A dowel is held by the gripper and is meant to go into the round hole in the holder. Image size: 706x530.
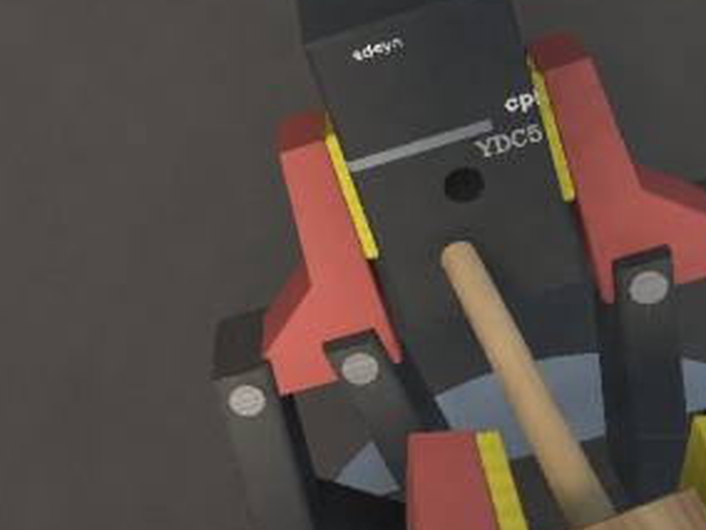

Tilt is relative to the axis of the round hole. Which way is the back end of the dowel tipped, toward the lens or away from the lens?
Away from the lens

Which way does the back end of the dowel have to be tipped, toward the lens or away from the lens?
Toward the lens

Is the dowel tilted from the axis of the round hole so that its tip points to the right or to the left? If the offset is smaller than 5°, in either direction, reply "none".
Left

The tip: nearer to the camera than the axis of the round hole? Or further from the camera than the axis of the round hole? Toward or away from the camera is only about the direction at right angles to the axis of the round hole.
Further

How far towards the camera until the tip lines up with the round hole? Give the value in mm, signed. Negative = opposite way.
7.3

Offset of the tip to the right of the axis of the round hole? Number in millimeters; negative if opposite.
-3.1
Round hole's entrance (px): [464, 185]
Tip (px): [457, 254]
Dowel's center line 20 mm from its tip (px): [523, 383]
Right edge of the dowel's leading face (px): [474, 247]
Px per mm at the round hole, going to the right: 9.0
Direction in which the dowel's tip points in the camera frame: [-0.18, -0.51, 0.84]
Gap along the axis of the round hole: 2.2 mm
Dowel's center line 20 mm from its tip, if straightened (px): [493, 374]
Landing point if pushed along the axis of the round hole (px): [454, 243]
